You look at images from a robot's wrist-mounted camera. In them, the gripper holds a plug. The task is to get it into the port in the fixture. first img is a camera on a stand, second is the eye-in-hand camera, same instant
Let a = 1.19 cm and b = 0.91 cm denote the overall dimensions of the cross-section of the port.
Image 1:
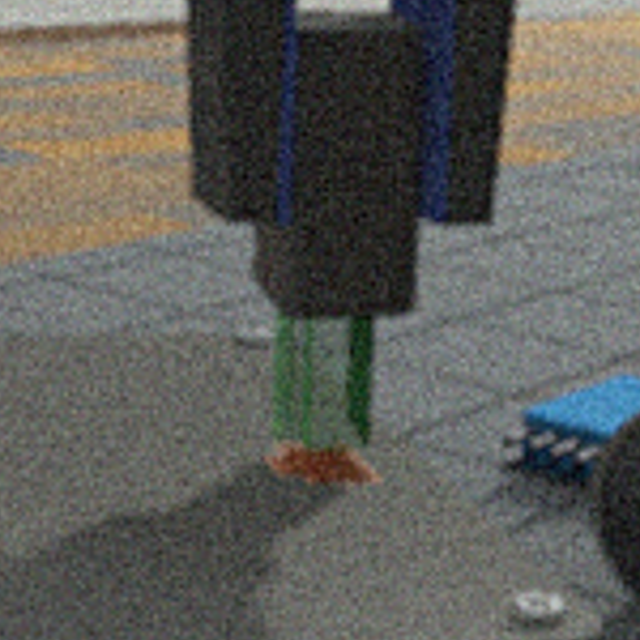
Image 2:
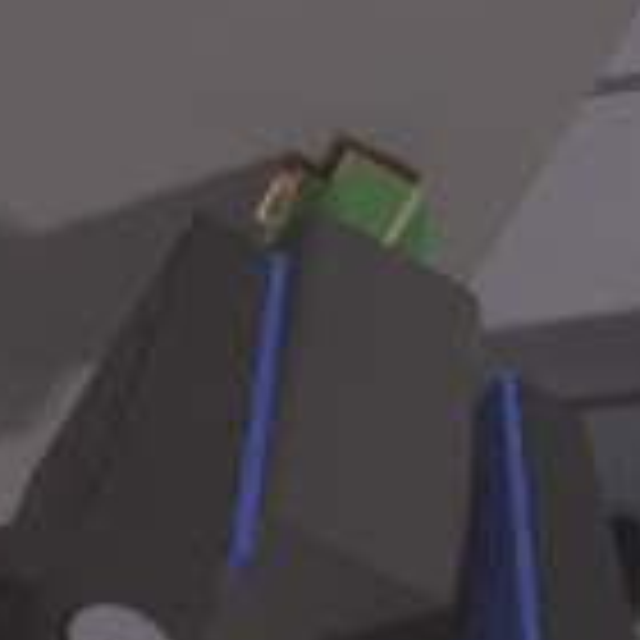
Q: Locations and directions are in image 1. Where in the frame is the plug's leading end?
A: [327, 436]
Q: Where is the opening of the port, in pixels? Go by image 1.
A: [328, 464]
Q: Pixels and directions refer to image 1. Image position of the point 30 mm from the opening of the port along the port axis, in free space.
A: [346, 186]
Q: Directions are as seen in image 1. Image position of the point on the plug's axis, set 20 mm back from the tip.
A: [334, 252]
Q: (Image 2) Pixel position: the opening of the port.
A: [347, 217]
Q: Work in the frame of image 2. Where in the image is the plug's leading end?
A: [350, 227]
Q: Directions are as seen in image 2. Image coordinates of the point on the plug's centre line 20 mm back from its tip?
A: [323, 387]
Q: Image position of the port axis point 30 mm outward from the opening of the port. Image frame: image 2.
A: [317, 473]
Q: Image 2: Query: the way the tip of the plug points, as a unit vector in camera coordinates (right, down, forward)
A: [0.05, -0.45, 0.89]
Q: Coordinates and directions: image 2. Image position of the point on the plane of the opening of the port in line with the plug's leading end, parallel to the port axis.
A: [352, 207]
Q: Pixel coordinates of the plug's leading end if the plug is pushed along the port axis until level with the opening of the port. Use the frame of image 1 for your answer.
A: [325, 461]
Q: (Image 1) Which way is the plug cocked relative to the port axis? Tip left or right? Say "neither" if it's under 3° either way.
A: neither
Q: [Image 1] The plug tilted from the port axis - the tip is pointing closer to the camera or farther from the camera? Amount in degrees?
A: 1° farther
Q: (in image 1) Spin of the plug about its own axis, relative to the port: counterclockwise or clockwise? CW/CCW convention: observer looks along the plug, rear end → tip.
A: clockwise
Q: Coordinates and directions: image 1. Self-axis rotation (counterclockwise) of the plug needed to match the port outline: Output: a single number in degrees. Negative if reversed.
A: +4
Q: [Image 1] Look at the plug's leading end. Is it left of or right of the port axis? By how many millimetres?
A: 0.3 mm left
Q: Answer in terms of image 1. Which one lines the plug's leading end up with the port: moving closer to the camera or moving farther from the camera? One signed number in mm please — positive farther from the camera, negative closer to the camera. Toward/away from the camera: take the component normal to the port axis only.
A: -0.9
